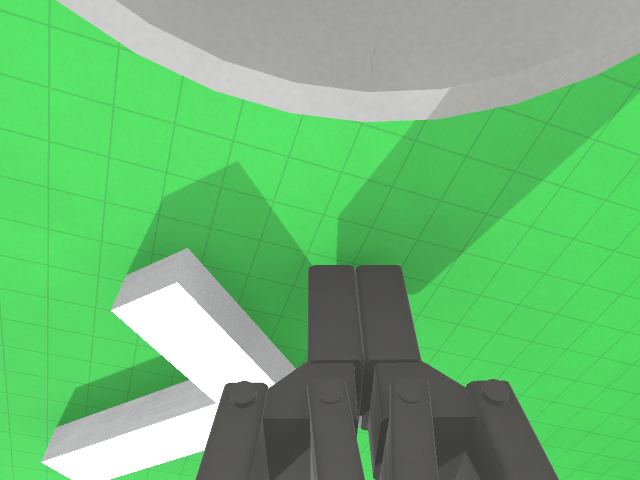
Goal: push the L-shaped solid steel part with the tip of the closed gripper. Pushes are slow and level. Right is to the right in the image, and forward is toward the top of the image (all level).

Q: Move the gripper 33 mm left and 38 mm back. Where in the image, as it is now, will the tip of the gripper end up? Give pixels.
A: (234, 395)

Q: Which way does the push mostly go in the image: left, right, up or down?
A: left

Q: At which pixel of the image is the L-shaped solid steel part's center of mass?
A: (182, 396)

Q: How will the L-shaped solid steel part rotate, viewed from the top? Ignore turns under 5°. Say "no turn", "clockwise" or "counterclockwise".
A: clockwise

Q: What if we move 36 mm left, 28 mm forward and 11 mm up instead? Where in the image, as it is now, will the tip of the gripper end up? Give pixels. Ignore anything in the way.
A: (178, 245)

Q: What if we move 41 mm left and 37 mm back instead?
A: (209, 394)
